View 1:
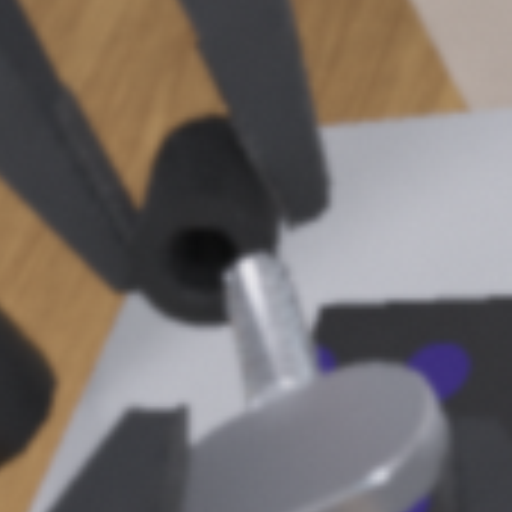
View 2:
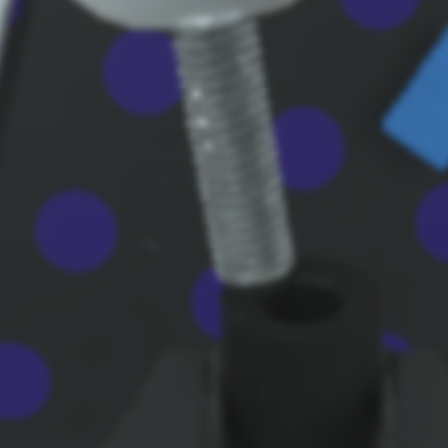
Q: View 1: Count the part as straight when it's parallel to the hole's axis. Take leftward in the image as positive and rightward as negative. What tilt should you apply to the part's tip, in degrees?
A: -9°

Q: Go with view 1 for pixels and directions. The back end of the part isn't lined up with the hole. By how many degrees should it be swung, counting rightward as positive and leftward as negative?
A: -9°

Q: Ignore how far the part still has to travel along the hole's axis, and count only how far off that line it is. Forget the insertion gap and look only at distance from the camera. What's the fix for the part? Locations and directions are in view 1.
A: Move it toward the camera.

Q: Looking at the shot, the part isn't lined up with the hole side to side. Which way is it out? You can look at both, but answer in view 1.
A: Right

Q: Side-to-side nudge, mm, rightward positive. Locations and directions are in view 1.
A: -8.1 mm
